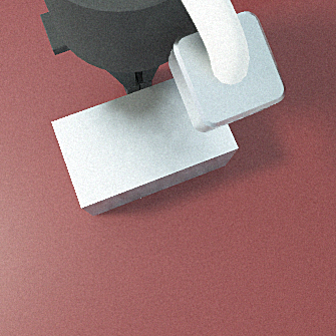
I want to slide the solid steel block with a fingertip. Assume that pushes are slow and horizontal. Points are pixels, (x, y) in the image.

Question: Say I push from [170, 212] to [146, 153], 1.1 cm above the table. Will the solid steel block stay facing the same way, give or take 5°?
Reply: Yes.
